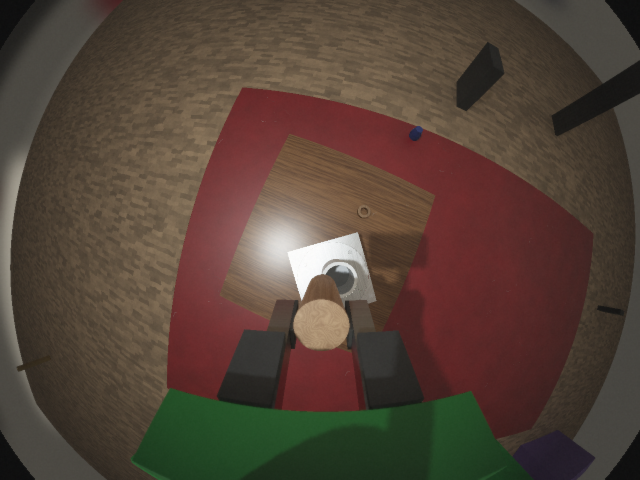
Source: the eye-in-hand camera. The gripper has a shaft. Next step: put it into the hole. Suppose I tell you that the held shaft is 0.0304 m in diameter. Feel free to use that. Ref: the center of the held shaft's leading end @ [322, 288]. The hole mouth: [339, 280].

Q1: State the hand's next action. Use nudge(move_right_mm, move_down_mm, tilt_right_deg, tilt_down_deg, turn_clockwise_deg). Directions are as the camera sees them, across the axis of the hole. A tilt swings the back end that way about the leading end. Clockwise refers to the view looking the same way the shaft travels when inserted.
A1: nudge(18.6, -8.5, 0, 0, 0)

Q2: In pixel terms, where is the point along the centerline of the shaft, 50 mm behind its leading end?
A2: [321, 297]

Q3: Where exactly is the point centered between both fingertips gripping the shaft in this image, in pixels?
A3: [321, 309]

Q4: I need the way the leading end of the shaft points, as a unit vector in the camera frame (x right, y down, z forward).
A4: [0.01, 0.04, 1.00]

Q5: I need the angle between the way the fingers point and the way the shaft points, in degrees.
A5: 20.9°

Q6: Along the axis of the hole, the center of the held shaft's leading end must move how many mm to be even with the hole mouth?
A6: Unclear when looking along the axis: about 0 to 13 mm. A look from the side would help.

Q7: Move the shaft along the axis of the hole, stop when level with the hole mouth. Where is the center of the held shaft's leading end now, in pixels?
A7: [322, 287]

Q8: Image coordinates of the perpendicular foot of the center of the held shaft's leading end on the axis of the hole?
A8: [339, 280]
